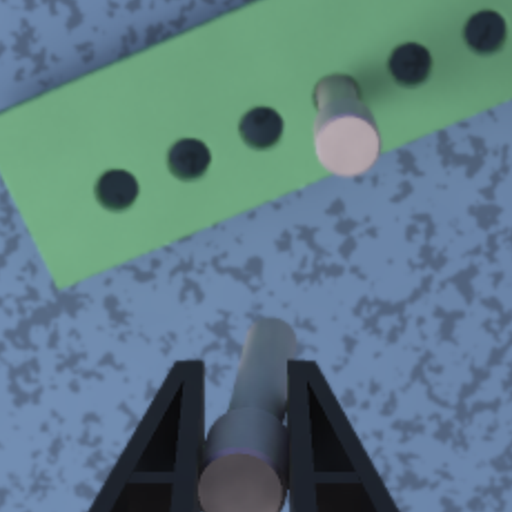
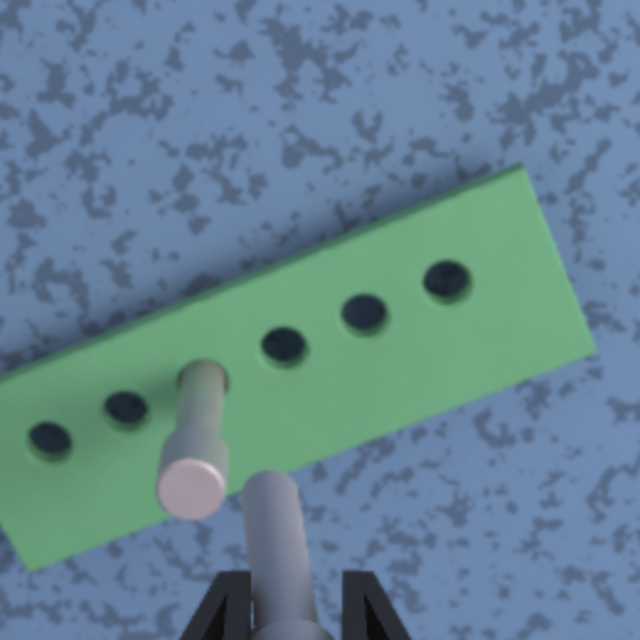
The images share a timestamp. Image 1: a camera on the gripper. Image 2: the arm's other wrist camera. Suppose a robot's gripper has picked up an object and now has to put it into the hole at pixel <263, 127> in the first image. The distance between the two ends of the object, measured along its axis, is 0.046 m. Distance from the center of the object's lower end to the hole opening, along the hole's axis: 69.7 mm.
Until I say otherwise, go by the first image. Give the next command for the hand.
Tilt the object's tail end 4.7° right, pivoting on its leading end. Shift the object 0.7 mm left and 12.7 mm up in the image. Then push it straight in.
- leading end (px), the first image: [271, 340]
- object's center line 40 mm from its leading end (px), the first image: [244, 468]
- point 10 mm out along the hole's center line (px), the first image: [263, 141]
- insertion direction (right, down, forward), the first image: [0.00, -0.29, 0.96]
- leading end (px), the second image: [269, 493]
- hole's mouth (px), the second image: [282, 350]
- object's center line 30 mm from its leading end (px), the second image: [287, 634]
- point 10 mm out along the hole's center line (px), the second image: [281, 377]
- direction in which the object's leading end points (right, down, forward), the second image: [-0.08, -0.45, 0.89]
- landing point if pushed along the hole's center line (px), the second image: [277, 273]
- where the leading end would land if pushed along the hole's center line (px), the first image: [267, 199]
